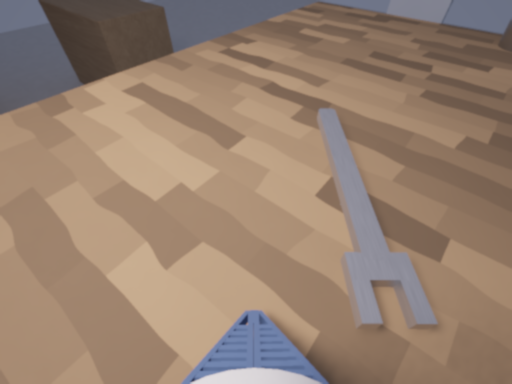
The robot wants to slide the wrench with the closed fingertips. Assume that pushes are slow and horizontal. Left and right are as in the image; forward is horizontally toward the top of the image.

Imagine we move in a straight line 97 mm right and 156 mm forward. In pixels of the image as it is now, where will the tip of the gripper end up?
(354, 143)

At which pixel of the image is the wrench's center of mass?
(351, 191)

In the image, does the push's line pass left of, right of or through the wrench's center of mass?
Left of it

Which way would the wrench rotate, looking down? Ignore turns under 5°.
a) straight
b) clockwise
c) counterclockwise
b

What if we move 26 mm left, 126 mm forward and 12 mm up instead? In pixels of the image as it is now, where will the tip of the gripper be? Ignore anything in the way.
(224, 153)
